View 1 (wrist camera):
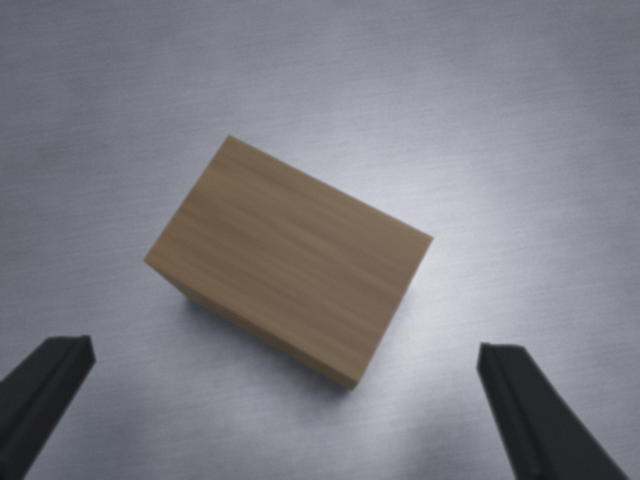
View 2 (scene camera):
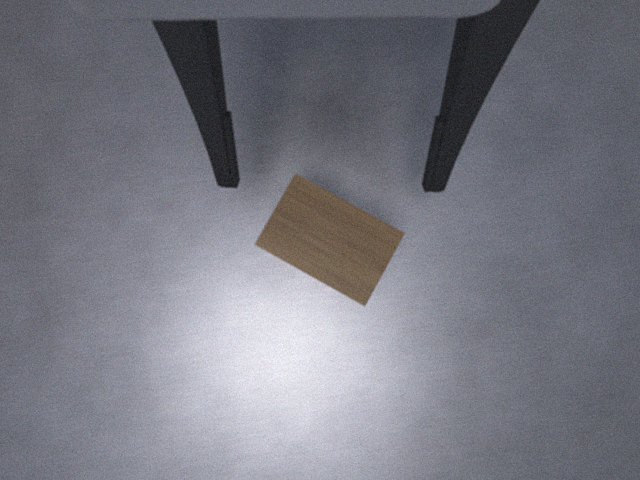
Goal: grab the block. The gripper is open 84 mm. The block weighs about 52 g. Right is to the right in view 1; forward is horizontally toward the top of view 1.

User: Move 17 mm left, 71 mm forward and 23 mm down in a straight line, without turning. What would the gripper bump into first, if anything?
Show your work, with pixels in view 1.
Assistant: Path of the gripper's tip: (284, 351) to (240, 121)
Height above the table: 41 mm to 19 mm
After 33 mm, a finger hits the block at (434, 237).
Answer: The block
